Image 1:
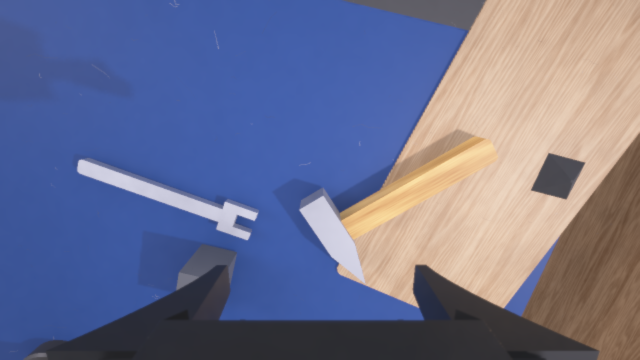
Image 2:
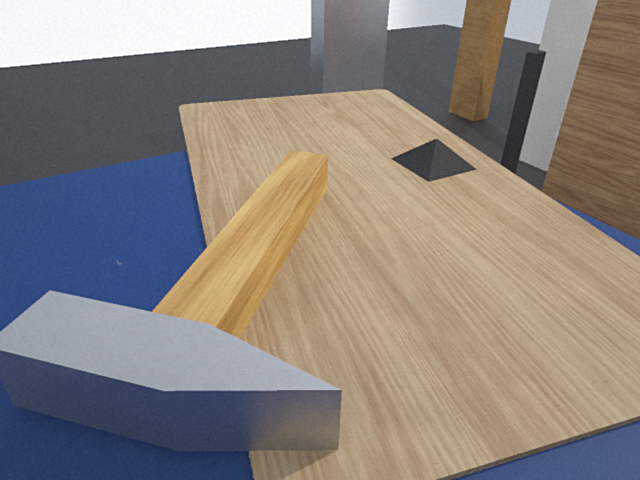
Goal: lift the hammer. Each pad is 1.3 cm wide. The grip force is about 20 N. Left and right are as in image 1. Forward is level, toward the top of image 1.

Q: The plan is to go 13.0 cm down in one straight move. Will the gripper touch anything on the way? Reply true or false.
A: false
